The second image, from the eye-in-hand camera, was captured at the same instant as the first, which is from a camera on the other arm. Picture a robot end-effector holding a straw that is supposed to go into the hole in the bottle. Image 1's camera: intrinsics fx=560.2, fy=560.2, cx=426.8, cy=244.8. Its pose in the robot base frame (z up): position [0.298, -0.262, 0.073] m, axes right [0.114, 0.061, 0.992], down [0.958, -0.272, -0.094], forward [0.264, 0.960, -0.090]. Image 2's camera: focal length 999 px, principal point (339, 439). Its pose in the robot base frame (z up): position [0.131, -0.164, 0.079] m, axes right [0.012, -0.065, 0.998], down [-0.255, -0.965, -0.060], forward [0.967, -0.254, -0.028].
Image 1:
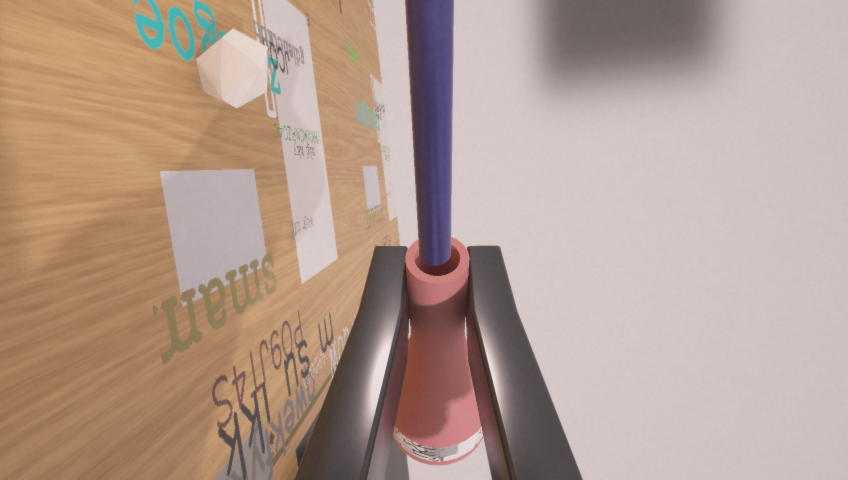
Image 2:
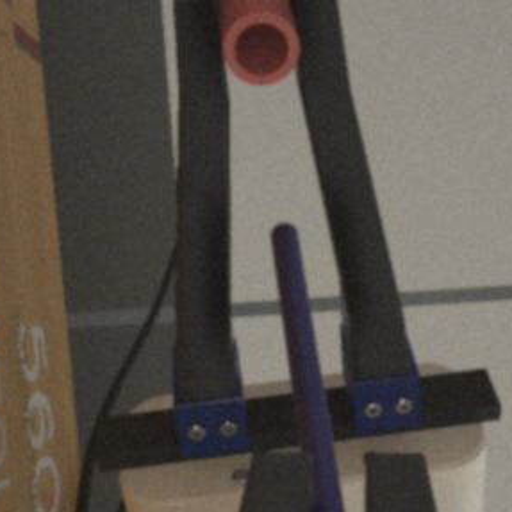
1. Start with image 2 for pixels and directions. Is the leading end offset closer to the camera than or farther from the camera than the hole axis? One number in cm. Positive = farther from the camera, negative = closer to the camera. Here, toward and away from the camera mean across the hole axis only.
2.23
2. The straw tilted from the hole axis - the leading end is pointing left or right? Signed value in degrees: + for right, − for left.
1
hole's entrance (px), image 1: (437, 257)
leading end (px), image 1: (435, 253)
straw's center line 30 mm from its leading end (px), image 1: (431, 97)
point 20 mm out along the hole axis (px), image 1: (437, 194)
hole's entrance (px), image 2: (261, 49)
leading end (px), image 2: (284, 234)
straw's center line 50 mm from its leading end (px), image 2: (314, 428)
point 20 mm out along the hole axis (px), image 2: (271, 103)
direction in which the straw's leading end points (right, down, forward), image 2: [-0.13, -0.74, 0.66]
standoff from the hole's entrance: 2.82 cm
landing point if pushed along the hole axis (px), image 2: (270, 153)
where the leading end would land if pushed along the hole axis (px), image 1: (435, 343)
